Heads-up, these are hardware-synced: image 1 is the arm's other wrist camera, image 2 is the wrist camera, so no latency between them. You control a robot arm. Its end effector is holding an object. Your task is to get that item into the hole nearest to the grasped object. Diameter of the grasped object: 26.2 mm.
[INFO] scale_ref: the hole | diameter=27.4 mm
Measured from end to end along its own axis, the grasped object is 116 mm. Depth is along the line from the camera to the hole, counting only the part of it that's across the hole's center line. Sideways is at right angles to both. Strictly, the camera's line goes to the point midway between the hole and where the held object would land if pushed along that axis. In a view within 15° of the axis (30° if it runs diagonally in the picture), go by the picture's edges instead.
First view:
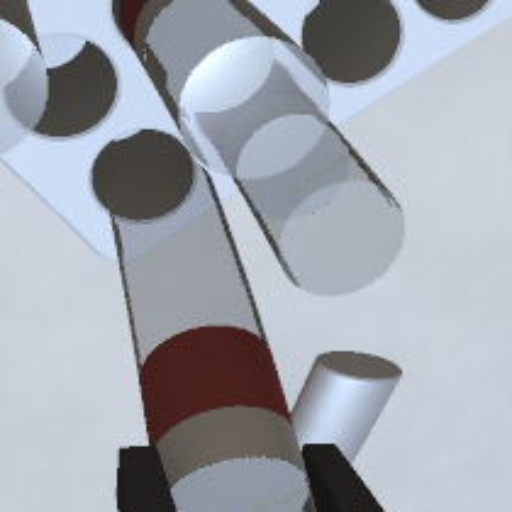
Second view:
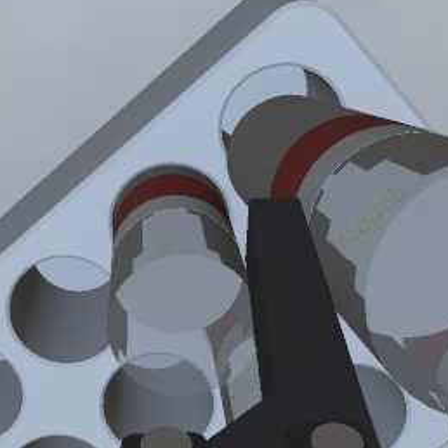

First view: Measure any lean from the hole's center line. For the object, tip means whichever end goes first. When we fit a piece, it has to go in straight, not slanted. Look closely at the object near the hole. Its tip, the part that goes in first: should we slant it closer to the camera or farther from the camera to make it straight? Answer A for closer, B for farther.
B
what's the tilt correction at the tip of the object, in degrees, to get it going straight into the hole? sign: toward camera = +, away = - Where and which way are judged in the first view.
-5°
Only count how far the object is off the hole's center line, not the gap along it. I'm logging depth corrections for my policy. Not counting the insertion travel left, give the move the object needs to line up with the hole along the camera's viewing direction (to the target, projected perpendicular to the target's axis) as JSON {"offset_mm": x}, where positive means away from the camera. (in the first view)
{"offset_mm": 2.5}
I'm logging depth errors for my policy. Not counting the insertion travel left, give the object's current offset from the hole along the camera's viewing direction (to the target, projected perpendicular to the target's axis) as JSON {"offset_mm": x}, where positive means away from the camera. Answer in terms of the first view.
{"offset_mm": -2.5}
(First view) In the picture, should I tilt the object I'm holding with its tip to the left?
Yes
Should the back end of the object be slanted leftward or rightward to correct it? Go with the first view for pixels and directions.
It should be slanted rightward.
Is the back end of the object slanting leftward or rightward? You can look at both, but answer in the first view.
It slants leftward.
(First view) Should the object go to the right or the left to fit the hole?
It should go to the left.
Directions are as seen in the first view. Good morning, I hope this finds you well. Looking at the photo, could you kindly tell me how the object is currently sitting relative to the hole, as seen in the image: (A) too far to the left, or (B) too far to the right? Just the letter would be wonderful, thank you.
B
